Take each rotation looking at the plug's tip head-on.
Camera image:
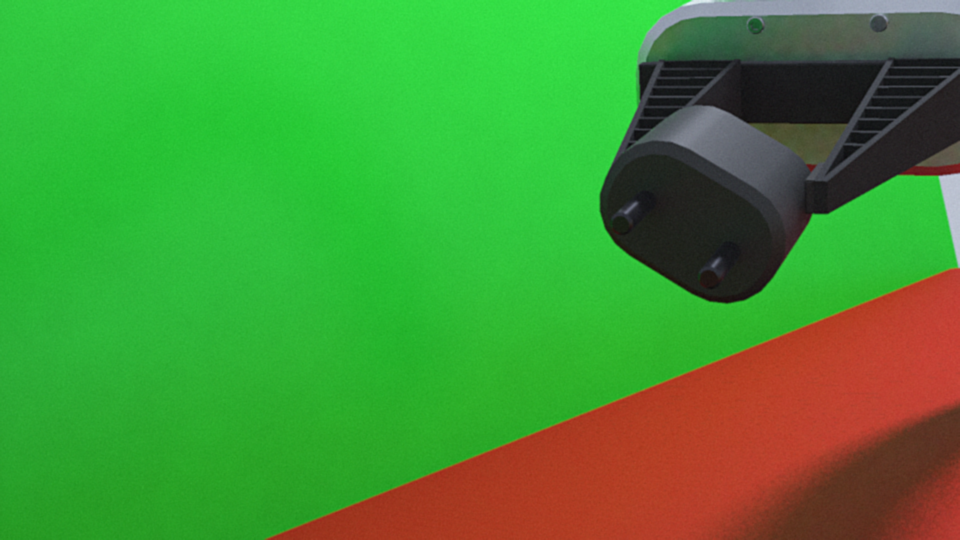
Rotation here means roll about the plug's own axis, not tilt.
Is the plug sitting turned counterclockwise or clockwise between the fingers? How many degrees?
clockwise, 31°

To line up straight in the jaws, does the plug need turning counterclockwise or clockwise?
counterclockwise
